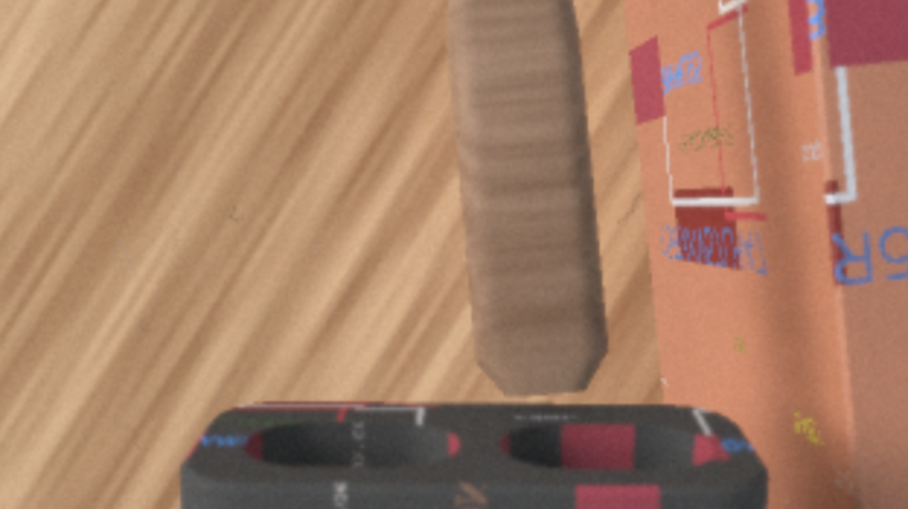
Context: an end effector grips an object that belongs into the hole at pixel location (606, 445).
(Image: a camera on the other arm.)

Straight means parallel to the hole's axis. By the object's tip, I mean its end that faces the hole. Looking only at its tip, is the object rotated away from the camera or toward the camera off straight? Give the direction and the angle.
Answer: Toward the camera, 12°
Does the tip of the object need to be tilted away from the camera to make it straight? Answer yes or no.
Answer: yes
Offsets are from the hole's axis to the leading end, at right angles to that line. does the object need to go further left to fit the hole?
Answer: no
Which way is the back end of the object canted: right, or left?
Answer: It's canted left.
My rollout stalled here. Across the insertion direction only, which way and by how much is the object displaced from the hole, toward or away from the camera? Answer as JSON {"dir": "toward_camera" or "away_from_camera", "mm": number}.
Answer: {"dir": "away_from_camera", "mm": 10.1}
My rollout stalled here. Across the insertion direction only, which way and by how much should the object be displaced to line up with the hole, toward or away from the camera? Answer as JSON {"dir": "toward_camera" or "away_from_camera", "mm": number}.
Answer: {"dir": "toward_camera", "mm": 10.1}
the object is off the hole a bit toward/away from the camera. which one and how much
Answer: away, 10.1 mm
